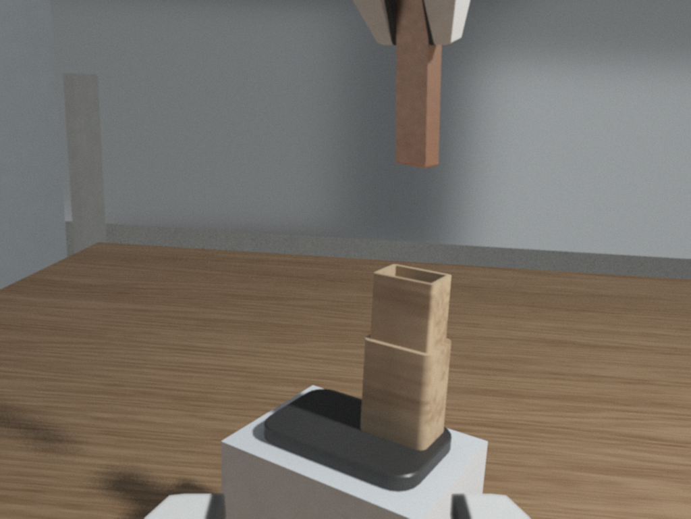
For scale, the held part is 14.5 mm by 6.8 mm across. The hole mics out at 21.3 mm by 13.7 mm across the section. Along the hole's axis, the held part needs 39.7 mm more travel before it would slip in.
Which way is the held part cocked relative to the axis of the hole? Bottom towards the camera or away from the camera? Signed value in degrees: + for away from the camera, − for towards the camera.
5
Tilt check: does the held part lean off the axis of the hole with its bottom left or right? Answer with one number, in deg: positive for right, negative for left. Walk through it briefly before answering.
Bottom at (416, 164)
50 mm back along its center line: (419, 16)
If it were straight, that would be at (426, 16)
The difference has a component of 7.5 px left
At about 2.98 px/mm, that's 7.5 / 2.98 = 2.5 mm
Its back end leans asin(2.5 / 50) = 3° that way, so its bottom points right
So: 3
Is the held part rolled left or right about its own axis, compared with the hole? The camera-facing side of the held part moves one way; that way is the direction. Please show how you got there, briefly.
Across its bottom, its midline runs from (403, 162) to (430, 167)
Matched to the hole, that would run from (400, 163) to (433, 166)
So it's rolled about 16° left
So: left
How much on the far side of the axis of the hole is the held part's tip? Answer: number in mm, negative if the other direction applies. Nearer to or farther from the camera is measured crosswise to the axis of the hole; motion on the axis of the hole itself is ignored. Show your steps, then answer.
Bottom at (416, 164), hole at (412, 273)
Gap along the axis ≈ 39.7 mm
Pushed straight in, it lands at (409, 271)
Its miss has a component of 2.4 px away from the camera
Scale that way ≈ 0.71 px/mm
Offset = 2.4 / 0.71 = 3.4 mm
So: 3.4
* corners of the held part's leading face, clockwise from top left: (398, 163), (408, 161), (435, 165), (425, 168)
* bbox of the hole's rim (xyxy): [378, 265, 446, 283]
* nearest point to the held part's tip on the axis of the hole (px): (420, 165)
